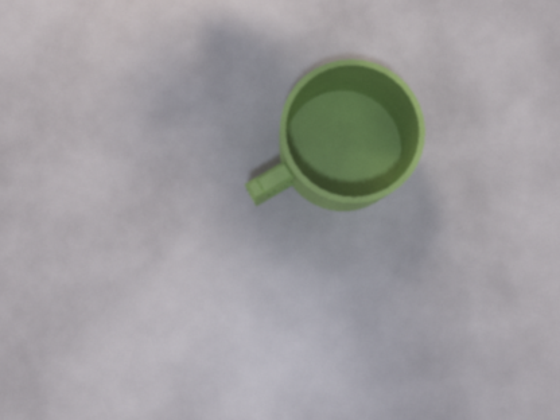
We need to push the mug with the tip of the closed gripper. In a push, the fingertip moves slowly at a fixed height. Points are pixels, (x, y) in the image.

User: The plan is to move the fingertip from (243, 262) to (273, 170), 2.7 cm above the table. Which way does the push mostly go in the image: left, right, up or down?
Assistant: up

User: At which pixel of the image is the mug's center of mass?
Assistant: (338, 146)

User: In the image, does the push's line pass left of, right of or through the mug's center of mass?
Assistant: Left of it

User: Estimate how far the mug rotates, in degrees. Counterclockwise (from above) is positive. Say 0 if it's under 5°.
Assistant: -25
